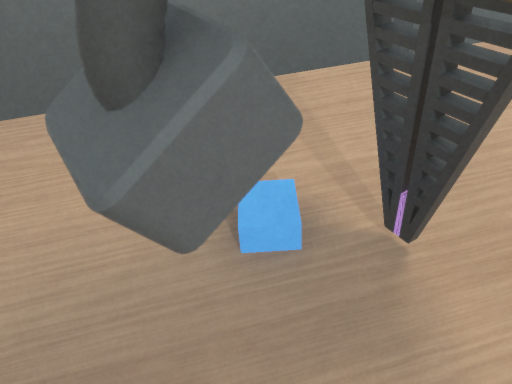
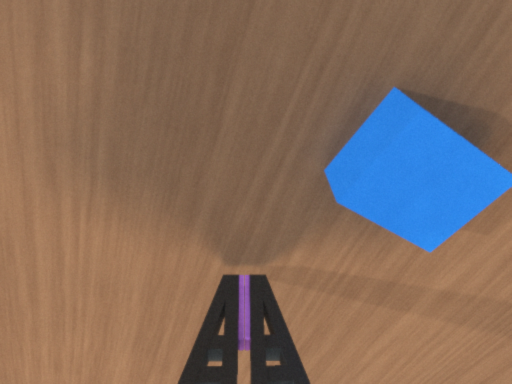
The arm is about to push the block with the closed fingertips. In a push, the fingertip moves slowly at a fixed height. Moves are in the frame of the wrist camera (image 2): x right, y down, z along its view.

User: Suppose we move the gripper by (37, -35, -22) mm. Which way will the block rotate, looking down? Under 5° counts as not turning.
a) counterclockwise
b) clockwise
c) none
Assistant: b

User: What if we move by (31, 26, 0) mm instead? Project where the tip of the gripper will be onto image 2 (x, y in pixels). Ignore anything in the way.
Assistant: (352, 370)

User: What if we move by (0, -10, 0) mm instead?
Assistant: (244, 245)

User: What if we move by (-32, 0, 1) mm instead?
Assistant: (131, 279)
